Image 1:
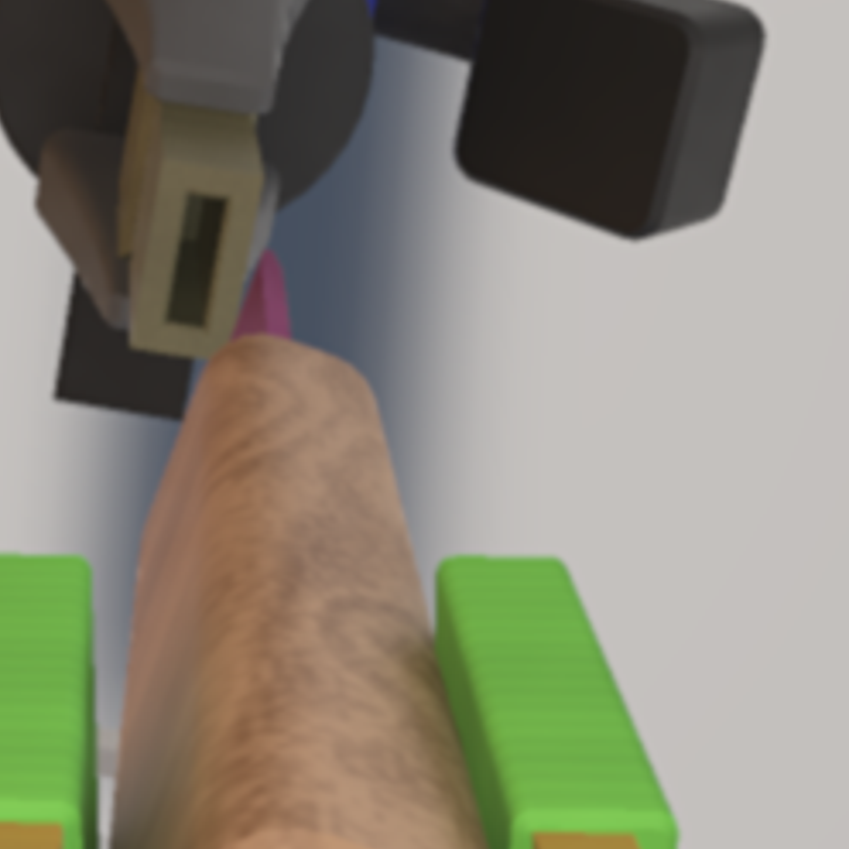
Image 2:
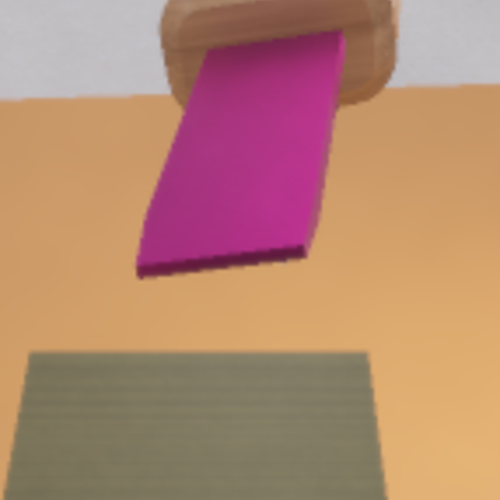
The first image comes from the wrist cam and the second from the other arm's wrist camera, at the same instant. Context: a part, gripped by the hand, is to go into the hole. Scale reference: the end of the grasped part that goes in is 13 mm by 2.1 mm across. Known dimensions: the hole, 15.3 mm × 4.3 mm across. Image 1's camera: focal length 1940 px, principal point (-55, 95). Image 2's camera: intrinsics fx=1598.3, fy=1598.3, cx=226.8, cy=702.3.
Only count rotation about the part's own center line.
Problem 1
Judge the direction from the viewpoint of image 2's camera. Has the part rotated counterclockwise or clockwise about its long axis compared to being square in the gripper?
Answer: counterclockwise

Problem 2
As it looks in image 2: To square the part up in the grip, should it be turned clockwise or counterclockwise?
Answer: clockwise
